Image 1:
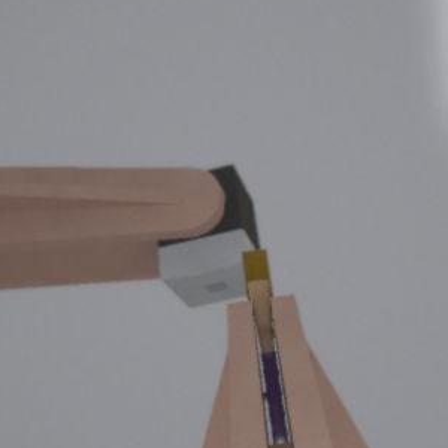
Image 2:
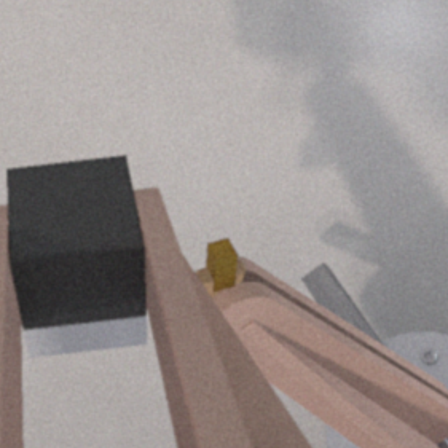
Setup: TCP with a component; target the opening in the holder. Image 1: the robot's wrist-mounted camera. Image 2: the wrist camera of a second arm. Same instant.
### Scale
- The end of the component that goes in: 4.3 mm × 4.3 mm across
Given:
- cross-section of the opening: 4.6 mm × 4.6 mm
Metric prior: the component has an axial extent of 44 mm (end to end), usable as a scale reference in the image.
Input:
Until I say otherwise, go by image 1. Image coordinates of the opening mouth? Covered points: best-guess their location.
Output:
(216, 287)

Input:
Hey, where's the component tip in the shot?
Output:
(254, 255)

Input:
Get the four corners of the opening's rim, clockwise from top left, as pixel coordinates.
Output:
(203, 285), (223, 281), (229, 288), (209, 292)

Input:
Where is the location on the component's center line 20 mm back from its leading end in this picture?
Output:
(270, 366)

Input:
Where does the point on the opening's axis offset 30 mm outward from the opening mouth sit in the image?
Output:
(233, 427)

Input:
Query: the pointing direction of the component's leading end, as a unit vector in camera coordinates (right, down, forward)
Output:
[-0.14, -0.89, 0.44]

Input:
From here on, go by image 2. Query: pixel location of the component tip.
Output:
(222, 248)

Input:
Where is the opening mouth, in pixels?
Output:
(82, 304)

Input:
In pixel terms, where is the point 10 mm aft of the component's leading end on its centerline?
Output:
(219, 282)

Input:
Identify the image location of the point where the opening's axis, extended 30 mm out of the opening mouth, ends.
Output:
(93, 398)

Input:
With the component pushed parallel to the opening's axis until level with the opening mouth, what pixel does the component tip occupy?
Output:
(224, 223)

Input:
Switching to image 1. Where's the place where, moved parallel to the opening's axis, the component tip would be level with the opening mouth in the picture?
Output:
(249, 220)

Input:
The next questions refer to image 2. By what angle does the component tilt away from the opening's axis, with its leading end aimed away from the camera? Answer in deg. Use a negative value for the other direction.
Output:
1

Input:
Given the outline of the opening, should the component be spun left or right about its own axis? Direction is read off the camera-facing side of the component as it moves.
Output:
left

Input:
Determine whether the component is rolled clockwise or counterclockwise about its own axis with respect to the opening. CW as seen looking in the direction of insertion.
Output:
clockwise

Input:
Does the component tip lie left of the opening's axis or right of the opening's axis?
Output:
right

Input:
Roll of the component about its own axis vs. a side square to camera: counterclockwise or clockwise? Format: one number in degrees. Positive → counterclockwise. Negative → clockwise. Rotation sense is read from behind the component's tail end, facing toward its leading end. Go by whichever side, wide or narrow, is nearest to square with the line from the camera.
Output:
-27

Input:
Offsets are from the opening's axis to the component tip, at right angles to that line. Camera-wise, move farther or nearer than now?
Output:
Nearer

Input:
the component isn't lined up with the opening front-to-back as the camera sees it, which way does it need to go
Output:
forward, toward the camera
